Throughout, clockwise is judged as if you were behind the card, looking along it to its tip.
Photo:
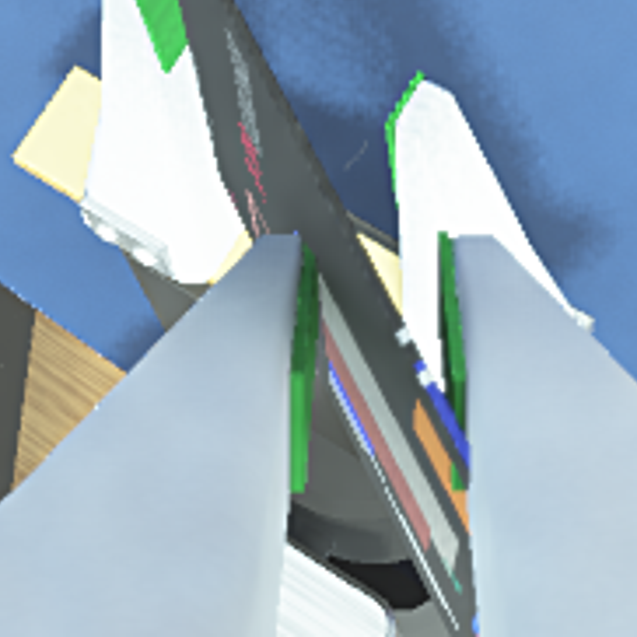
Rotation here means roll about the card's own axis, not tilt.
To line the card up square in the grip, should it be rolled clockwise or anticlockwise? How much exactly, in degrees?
clockwise, 28°
